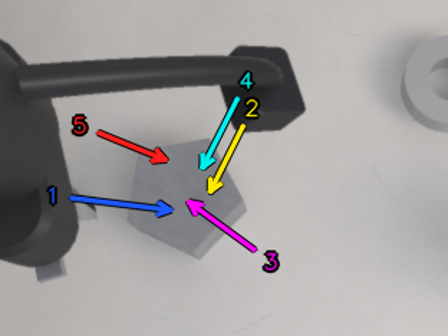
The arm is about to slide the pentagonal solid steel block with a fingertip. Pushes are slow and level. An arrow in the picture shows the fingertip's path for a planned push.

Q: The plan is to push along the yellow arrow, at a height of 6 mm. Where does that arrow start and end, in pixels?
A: From (243, 125) to (210, 191)

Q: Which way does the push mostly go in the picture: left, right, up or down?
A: down

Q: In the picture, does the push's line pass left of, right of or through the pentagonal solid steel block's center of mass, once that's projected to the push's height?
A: Right of it

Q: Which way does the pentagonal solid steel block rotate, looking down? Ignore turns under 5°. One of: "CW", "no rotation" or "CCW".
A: CW
